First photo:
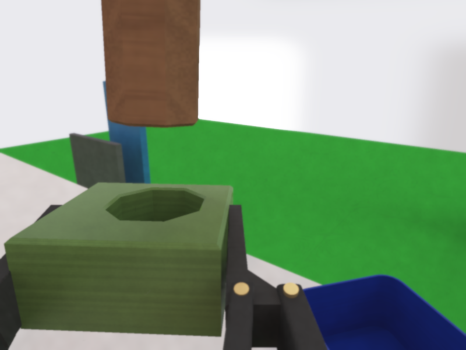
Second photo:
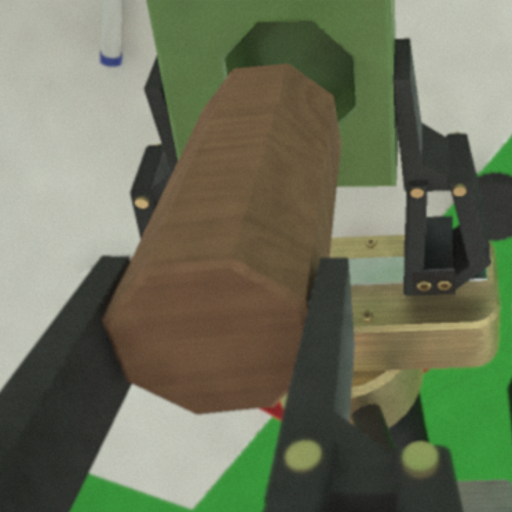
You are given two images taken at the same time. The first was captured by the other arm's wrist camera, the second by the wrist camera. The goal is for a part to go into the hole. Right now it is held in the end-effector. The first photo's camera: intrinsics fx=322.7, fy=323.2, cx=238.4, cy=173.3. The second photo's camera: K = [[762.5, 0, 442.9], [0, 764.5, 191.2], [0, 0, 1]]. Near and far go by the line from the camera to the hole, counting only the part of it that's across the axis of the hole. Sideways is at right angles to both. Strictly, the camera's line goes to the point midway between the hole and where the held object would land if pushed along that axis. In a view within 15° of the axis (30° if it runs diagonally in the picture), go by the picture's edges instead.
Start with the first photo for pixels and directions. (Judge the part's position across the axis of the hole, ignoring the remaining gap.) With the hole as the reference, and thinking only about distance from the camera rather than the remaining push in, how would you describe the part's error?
Further from the camera than the target

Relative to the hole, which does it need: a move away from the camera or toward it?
toward

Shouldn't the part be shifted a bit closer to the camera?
Yes

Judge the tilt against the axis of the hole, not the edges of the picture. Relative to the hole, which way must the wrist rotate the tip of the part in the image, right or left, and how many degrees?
Right, 2 degrees

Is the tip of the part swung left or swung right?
It's swung left.

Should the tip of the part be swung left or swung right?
It should be swung right.

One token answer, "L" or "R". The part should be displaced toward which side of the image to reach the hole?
L

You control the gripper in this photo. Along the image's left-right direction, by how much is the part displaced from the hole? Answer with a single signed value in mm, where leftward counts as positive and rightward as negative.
-1.4 mm

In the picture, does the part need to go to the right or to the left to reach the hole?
It needs to go to the left.
